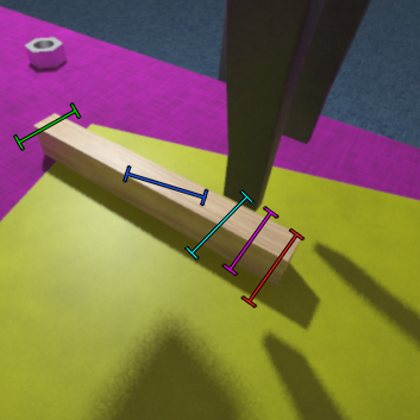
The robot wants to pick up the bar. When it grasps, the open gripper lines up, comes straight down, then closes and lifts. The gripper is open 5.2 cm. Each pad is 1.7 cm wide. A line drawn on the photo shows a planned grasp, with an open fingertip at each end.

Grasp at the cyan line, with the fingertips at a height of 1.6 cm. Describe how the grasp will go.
It's held firmly, and lifts cleanly.
